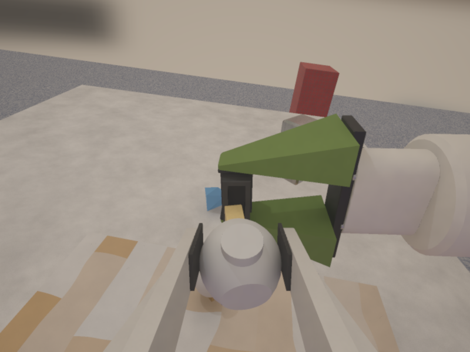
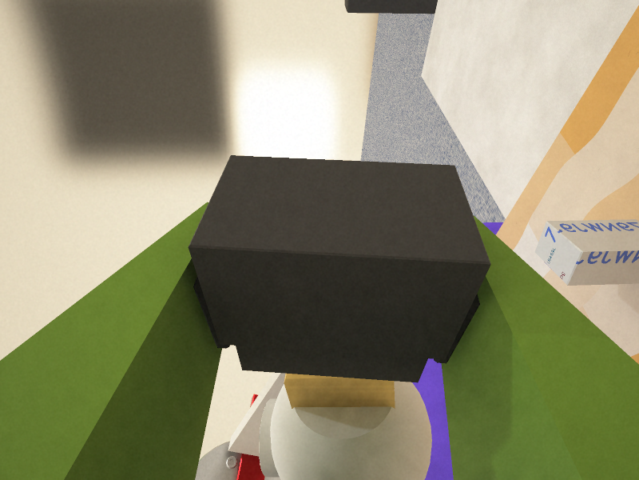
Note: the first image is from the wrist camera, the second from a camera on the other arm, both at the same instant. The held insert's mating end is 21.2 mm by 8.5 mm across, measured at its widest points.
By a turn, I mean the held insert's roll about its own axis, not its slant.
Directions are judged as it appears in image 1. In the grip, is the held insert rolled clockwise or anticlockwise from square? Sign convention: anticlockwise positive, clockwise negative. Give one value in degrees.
-1
